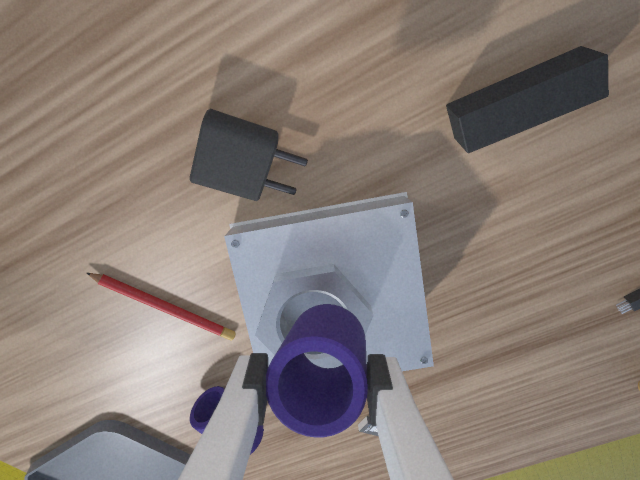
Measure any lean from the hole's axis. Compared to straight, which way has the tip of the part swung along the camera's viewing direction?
Away from the camera
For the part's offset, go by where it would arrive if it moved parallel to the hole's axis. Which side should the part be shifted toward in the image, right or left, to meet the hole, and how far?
Left, 7.4 mm
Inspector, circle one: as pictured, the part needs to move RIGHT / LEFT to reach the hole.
Left
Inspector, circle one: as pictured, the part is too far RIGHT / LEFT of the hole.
Right
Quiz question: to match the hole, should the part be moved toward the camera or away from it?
Away from it
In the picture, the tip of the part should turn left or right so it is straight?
left
